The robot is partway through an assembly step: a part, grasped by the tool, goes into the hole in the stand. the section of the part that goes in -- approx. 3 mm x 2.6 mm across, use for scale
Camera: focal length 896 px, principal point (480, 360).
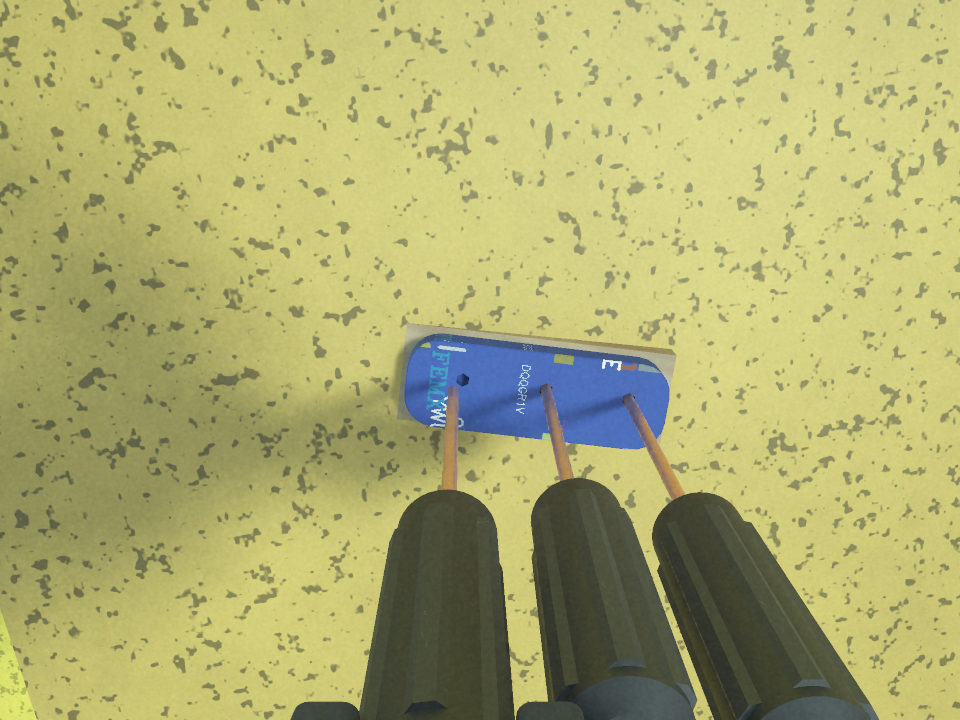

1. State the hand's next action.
Twist the part 7° clockwise, as seen from its back end. Move the part 0.23 cm right. Then slide it straight in.
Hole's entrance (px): (462, 380)
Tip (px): (453, 390)
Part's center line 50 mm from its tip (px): (450, 461)
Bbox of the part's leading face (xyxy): [448, 385, 458, 395]
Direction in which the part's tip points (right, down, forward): [-0.02, -0.26, 0.97]
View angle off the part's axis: 17°
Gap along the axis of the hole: 1.00 cm
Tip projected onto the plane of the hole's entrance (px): (454, 379)
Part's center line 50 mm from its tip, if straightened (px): (446, 463)
